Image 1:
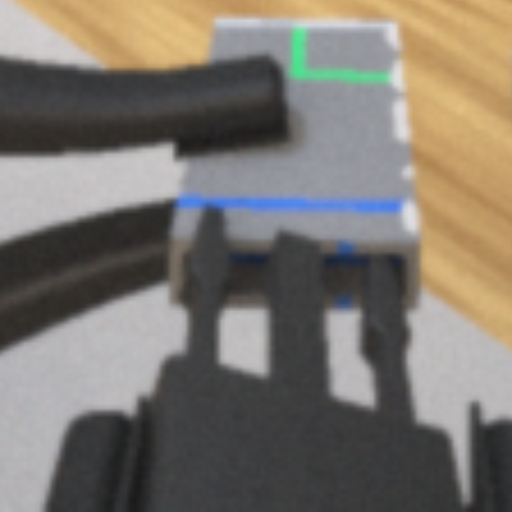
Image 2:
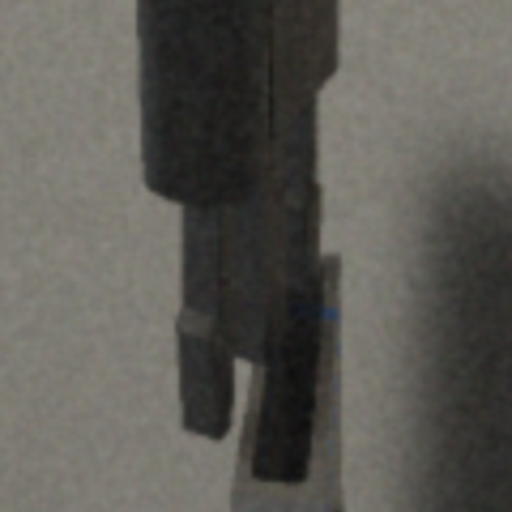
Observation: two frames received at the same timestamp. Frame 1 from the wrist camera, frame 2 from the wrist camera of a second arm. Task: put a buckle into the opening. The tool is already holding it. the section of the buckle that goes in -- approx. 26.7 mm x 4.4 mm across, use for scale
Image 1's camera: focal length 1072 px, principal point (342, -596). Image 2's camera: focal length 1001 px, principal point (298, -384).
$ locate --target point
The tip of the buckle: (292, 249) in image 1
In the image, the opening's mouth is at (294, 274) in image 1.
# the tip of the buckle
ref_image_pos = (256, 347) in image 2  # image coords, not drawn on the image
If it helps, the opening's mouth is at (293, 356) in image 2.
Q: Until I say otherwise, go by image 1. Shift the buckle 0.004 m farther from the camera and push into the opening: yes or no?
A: No. Tilt the buckle's rear end 4.3° left, pivoting on its tip. Twist it 17.9° counterclockwise, as seen from its rear end. Then make that move, and slide it straight in.
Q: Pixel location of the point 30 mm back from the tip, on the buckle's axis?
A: (304, 491)
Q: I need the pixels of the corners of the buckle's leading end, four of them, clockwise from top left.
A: (204, 202), (391, 259), (380, 295), (192, 239)
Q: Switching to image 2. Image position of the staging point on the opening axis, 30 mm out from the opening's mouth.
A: (289, 76)
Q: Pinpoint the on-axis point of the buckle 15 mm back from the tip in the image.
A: (256, 201)
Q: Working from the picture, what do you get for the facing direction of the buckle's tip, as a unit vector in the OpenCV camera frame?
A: [0.00, 1.00, 0.00]
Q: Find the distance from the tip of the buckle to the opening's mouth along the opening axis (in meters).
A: 0.001 m
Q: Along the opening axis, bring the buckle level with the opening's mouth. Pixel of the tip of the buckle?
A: (257, 356)
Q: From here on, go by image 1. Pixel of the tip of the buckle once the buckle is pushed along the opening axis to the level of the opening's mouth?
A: (293, 242)
